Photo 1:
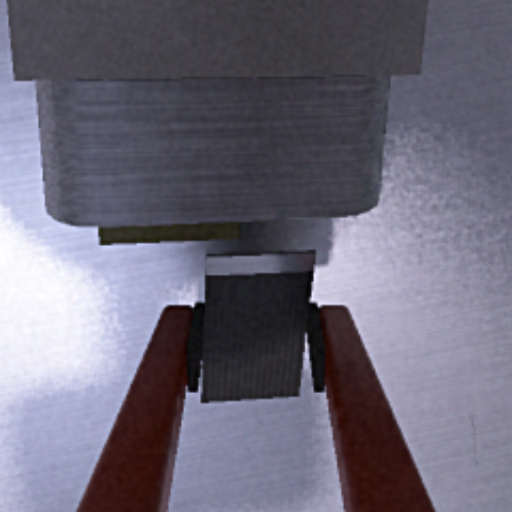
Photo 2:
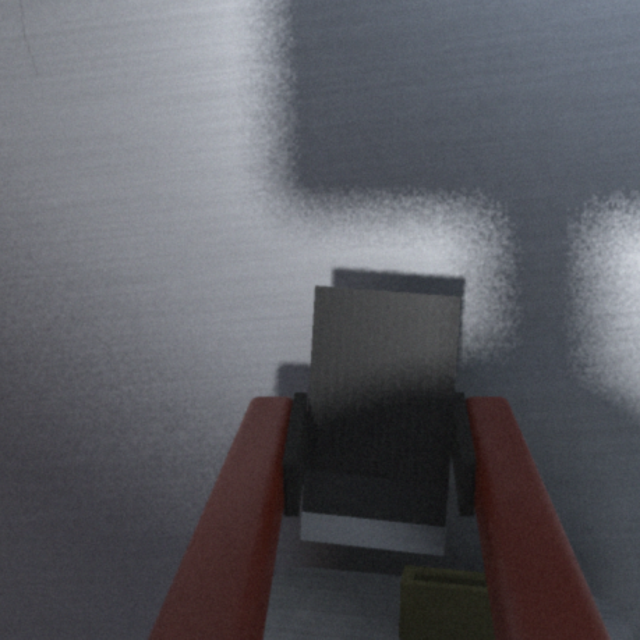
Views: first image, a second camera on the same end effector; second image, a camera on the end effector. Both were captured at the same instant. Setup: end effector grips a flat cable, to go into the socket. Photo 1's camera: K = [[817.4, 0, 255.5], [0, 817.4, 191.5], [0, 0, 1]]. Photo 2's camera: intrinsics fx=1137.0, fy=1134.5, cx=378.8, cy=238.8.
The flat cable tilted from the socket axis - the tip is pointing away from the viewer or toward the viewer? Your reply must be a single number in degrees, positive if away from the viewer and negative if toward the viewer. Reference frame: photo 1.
-7.6
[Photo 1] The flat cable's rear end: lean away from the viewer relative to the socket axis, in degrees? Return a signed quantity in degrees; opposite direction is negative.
7.6
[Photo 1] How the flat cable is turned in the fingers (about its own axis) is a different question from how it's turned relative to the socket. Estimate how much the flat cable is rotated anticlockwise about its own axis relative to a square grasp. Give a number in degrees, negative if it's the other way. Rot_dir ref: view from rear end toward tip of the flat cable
-8.7
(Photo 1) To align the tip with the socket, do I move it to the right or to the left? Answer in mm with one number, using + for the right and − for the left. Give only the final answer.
-17
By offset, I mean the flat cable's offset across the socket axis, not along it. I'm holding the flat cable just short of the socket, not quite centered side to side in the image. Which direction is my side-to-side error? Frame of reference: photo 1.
Rightward.
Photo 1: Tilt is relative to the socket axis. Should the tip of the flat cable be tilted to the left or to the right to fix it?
The tip should be tilted to the left.
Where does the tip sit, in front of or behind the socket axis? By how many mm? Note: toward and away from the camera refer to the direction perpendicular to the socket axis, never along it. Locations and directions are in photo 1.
1 mm behind
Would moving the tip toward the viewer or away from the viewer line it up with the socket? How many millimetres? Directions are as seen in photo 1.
1 mm toward
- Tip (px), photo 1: [261, 253]
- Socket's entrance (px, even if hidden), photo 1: [169, 235]
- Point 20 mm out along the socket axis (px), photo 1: [171, 331]
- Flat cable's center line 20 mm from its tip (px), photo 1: [255, 338]
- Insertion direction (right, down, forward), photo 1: [0.03, -0.92, -0.39]
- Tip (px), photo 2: [371, 546]
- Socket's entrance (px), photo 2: [490, 582]
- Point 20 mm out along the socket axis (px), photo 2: [496, 446]
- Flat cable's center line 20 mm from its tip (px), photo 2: [380, 405]
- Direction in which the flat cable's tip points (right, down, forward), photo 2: [-0.06, 1.00, 0.07]
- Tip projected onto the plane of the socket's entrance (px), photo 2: [371, 573]
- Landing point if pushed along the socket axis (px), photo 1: [262, 233]
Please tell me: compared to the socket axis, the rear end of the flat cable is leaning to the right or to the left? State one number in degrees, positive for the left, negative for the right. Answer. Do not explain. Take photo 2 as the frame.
-1.5
